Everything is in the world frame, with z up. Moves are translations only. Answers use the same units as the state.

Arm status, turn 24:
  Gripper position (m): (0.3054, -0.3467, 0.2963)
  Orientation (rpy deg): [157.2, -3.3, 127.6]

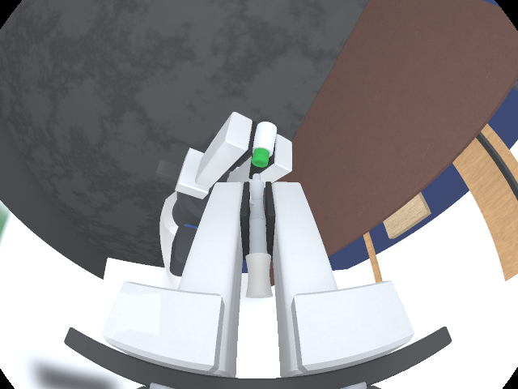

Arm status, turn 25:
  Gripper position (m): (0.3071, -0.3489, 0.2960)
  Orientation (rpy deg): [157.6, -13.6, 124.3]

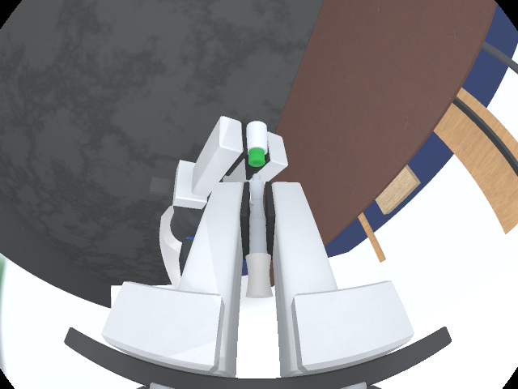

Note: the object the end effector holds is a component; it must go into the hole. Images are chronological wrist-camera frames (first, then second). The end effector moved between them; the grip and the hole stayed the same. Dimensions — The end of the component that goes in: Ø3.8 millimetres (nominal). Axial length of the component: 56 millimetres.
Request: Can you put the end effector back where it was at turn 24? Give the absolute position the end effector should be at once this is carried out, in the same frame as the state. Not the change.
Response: (0.3054, -0.3467, 0.2963)
